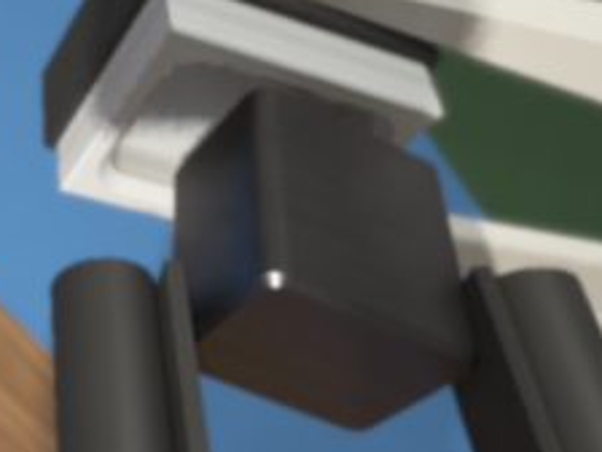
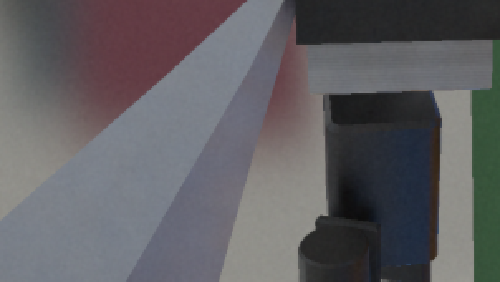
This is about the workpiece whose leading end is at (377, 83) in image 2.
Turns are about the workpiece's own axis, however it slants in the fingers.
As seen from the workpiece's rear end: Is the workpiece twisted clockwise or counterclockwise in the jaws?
Clockwise
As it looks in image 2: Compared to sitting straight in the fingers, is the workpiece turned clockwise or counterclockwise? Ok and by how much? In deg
22.1° counterclockwise
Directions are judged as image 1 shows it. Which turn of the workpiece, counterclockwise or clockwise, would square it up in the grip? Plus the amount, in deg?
22.1° counterclockwise
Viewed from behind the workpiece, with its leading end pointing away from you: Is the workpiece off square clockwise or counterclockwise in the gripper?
Clockwise
